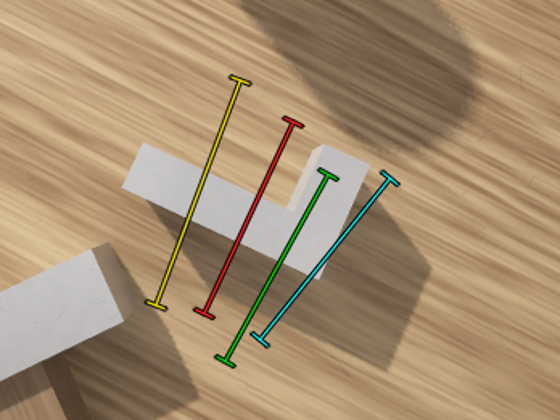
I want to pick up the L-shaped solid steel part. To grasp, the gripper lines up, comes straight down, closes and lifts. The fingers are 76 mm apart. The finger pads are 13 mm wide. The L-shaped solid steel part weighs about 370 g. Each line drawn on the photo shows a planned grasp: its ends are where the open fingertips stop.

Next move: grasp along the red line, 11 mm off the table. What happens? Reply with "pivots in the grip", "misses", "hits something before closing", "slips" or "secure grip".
secure grip
